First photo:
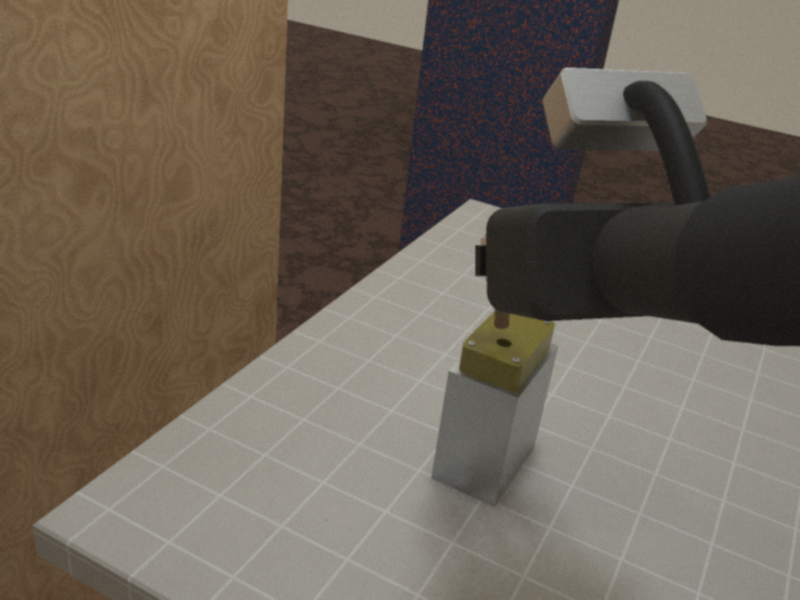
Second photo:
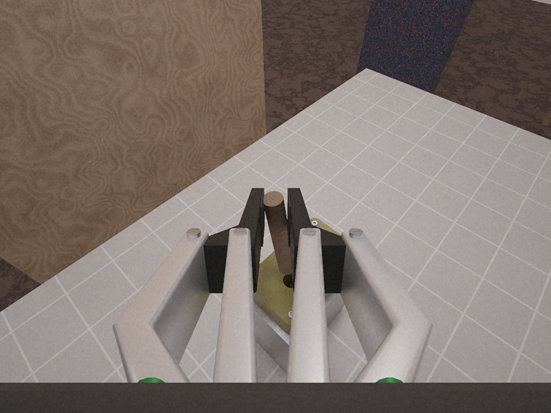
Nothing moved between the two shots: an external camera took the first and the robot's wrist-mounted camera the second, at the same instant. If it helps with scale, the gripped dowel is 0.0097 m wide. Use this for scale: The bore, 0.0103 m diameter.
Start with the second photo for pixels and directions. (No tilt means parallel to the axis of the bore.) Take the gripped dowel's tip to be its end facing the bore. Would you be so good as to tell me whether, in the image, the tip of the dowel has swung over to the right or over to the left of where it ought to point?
It has swung 8° over to the right.
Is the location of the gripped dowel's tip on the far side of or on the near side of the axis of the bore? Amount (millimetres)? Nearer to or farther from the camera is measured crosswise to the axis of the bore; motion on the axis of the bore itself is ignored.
far side, 2.2 mm
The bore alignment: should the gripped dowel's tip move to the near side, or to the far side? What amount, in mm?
near side, 2.2 mm
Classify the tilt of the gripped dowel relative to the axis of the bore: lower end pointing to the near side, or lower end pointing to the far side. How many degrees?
near side, 4 deg
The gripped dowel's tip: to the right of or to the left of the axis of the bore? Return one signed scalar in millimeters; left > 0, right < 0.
3.1
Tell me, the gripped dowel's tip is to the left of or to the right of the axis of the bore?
left
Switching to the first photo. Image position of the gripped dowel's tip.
[501, 325]
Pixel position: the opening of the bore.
[504, 342]
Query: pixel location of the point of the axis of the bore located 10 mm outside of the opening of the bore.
[506, 330]
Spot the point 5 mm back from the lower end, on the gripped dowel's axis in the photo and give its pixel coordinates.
[501, 318]
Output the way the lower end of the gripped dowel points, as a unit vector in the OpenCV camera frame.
[0.04, 0.89, 0.45]
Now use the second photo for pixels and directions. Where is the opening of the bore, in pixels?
[291, 280]
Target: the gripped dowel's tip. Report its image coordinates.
[286, 267]
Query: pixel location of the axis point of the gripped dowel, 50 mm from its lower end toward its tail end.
[275, 210]
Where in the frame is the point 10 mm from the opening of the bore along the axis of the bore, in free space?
[291, 273]
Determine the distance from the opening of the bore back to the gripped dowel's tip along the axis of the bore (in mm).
12.1 mm
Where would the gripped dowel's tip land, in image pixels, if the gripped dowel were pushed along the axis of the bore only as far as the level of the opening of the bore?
[286, 276]
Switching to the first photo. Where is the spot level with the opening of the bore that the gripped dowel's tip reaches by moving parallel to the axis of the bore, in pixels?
[498, 341]
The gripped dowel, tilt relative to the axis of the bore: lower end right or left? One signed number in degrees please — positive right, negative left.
9
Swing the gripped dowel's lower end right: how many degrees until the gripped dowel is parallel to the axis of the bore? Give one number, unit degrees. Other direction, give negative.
-9
